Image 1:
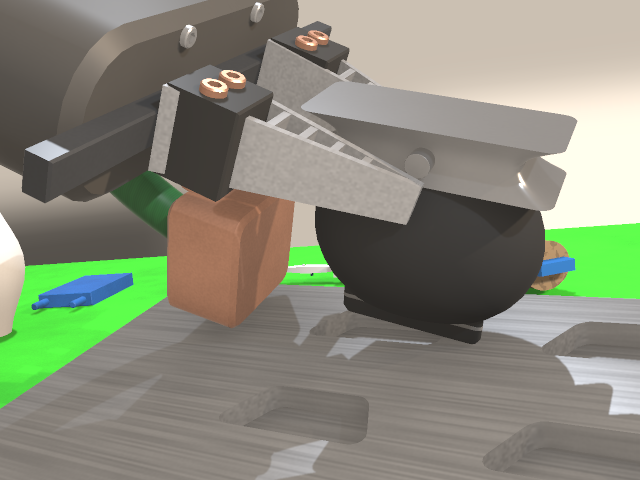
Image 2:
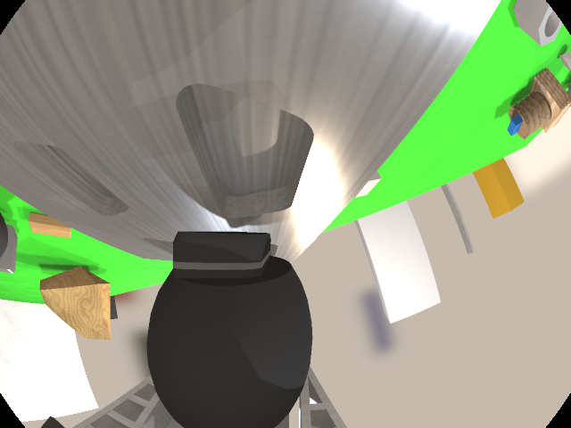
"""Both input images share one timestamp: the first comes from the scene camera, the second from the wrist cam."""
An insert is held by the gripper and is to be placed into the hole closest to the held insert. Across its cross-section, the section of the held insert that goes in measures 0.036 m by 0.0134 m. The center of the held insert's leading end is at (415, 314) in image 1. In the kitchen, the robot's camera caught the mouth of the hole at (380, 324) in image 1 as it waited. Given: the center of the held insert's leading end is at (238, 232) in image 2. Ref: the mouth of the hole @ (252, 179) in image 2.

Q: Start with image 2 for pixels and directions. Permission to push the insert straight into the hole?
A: Not yet. Swing the insert's back end 17° towards the camera, pivoting on its tip. Turn it 6° clockwise, as seen from its back end. Move the insert 2.3 mm right and 13.6 mm towards the camera. Then guide it straight in.
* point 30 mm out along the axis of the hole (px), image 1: (359, 223)
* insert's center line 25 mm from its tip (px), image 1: (425, 229)
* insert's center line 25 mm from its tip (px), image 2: (238, 334)
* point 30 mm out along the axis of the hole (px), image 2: (252, 362)
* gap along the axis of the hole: 5.8 mm
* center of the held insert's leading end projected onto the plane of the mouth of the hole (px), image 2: (239, 208)
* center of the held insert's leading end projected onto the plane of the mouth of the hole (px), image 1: (419, 333)

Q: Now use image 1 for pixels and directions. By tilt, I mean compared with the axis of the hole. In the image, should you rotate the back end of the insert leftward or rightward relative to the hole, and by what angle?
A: Leftward, 14°

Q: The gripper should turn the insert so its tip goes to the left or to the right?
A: So the tip goes to the right.

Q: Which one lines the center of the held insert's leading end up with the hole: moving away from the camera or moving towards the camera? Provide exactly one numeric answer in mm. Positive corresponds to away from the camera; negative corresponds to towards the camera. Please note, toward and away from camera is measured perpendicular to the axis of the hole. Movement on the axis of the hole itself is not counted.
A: 9.7

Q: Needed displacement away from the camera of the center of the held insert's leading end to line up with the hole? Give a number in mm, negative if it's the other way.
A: 9.7
